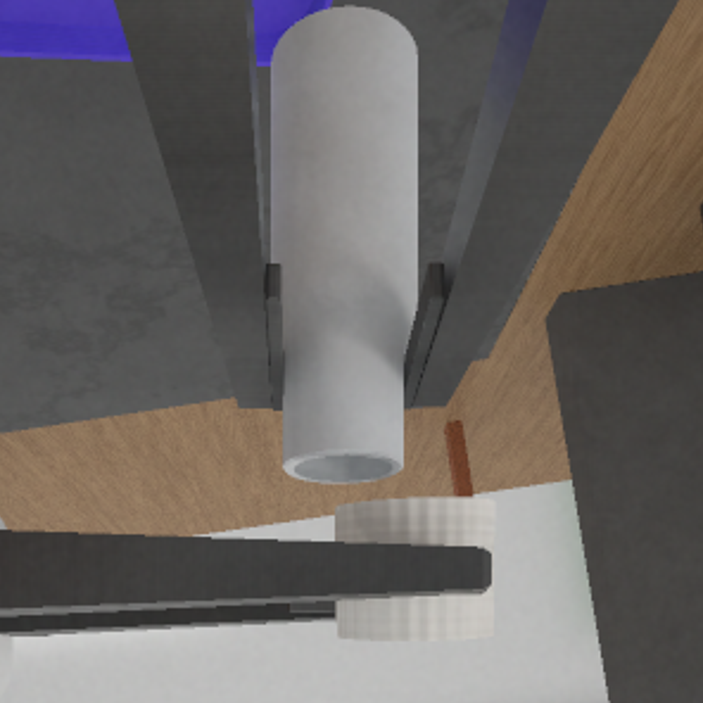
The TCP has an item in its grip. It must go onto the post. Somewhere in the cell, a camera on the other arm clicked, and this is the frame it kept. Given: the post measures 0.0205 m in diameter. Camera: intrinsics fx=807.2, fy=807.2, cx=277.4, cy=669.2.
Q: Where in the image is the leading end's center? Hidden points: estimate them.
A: [413, 505]
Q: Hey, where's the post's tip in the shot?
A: [343, 469]
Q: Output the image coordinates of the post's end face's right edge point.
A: [401, 467]
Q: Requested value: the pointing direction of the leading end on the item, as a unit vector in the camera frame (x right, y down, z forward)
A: [-0.02, -0.99, -0.11]
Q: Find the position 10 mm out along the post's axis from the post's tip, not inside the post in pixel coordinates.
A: [342, 527]
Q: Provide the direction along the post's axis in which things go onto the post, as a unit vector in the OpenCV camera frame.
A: [0.00, -1.00, 0.02]
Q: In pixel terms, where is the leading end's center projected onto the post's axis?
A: [343, 506]
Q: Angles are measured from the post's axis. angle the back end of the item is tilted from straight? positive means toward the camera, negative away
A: -7.7°
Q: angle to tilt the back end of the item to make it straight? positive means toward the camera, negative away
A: +7.7°
